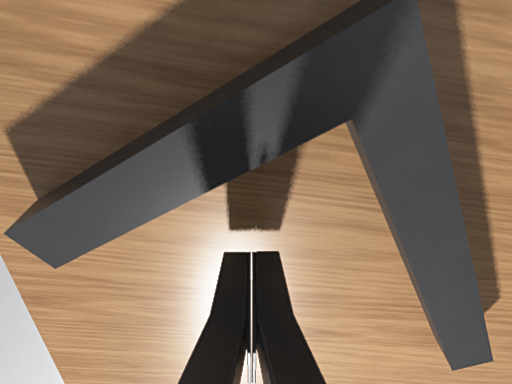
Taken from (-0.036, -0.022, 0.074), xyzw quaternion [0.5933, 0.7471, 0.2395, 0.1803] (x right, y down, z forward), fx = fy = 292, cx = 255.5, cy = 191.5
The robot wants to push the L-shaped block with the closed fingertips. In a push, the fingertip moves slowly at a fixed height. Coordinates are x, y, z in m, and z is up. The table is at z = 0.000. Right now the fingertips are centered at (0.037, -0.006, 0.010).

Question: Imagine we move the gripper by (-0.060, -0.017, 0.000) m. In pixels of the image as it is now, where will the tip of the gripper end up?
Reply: (236, 61)

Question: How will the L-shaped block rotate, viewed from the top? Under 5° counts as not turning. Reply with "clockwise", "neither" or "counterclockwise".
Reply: clockwise

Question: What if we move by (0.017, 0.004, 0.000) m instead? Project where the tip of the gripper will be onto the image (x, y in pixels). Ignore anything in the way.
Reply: (251, 300)

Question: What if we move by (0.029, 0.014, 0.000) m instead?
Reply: (269, 322)
